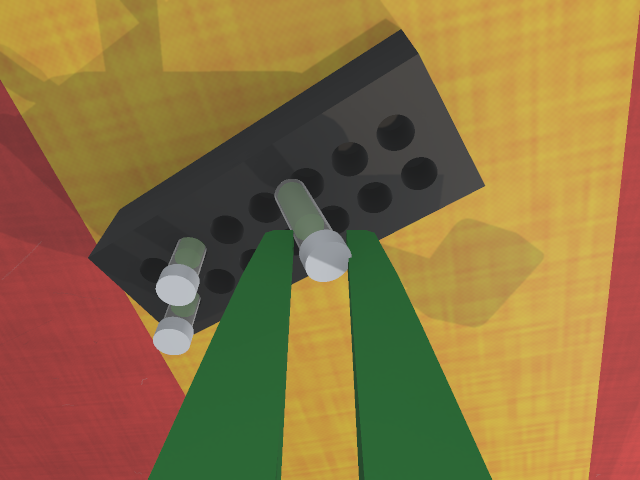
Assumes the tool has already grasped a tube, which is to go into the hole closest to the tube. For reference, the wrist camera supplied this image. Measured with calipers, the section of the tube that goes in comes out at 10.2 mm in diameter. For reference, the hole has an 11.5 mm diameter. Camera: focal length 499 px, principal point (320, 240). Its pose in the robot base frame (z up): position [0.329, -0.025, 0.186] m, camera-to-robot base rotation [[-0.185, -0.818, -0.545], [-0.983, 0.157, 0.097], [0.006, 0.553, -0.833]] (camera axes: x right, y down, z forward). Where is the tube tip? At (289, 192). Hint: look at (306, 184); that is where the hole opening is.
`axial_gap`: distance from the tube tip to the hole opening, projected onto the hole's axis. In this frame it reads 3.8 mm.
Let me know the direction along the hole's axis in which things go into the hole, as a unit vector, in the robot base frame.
[0.00, 0.00, -1.00]
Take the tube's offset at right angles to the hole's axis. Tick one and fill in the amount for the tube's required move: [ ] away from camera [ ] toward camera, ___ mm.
Toward camera, 1.2 mm
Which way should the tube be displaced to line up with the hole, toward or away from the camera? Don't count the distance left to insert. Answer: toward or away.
toward
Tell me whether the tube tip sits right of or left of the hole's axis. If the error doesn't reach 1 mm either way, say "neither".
Left
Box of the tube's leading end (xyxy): [275, 178, 304, 205]
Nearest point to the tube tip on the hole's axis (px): (306, 190)
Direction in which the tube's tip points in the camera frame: [-0.30, -0.53, 0.79]
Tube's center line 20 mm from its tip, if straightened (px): (286, 226)
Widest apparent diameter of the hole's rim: 36 px
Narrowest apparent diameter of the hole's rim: 32 px
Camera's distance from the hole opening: 15.9 cm
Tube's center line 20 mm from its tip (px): (307, 224)
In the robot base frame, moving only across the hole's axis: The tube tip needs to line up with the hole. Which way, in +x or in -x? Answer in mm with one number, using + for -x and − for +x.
0.2
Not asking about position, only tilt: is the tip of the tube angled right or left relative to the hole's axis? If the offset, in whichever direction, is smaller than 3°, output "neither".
Left
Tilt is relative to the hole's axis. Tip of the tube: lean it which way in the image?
Right
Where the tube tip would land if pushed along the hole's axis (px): (290, 186)
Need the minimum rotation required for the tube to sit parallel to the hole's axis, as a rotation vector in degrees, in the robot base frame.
[-17, 4, 0]
